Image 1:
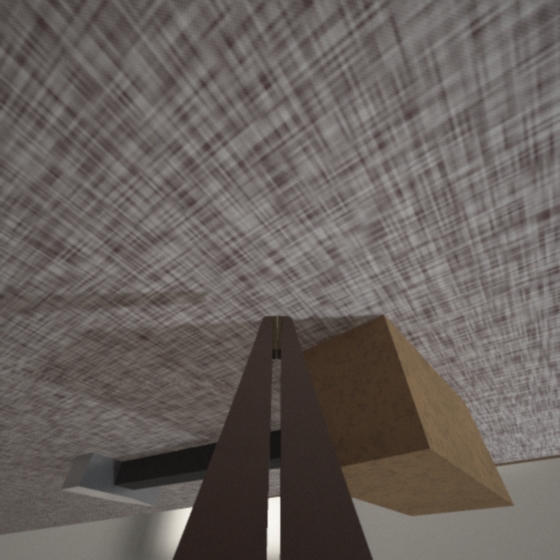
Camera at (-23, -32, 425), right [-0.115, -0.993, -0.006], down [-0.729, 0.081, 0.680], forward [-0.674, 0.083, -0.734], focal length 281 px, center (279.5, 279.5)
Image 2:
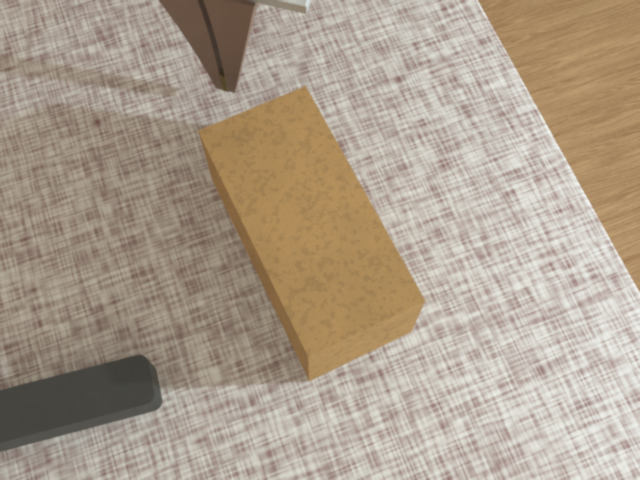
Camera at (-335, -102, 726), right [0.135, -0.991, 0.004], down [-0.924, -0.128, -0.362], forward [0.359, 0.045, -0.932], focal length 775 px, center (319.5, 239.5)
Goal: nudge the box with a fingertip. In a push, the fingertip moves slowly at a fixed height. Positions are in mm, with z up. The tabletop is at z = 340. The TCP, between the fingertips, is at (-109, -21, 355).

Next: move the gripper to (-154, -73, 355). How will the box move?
It slides, and turns clockwise by about 15° (seen from above).
